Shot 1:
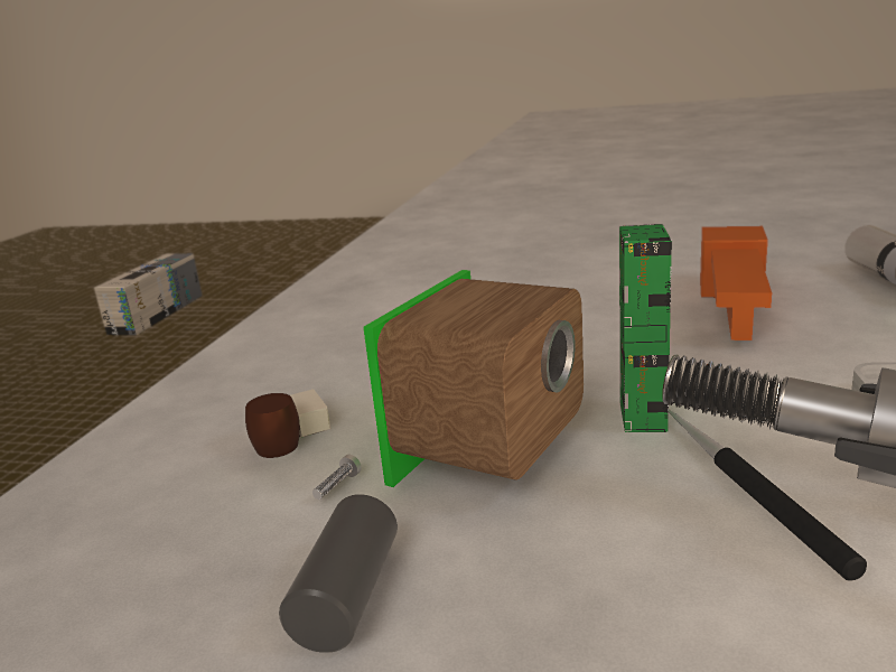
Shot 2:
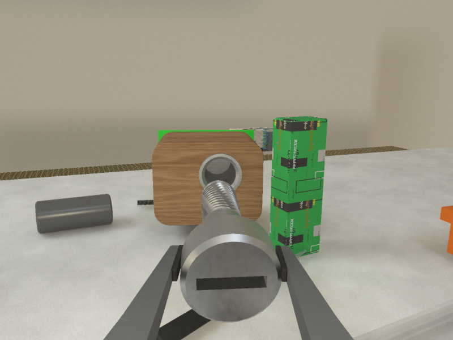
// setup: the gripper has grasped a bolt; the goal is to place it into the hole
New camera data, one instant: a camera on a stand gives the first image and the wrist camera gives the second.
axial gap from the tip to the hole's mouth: 44.9 mm
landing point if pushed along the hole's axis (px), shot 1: (557, 362)
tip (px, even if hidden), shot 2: (218, 195)
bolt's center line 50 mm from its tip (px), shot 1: (814, 411)
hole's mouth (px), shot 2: (220, 175)
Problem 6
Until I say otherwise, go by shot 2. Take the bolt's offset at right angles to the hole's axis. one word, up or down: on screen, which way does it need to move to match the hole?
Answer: up
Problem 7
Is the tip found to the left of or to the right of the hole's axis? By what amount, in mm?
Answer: left, 3.8 mm
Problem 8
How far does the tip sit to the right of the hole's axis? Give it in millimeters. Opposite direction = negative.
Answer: -3.8
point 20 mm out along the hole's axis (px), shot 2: (222, 182)
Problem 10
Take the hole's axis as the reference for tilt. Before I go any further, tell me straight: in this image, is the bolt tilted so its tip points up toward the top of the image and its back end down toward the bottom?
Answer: Yes
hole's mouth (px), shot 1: (561, 356)
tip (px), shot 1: (669, 378)
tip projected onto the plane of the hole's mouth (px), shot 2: (214, 176)
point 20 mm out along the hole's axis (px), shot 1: (608, 363)
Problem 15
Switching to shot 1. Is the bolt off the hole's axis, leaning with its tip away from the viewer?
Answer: no
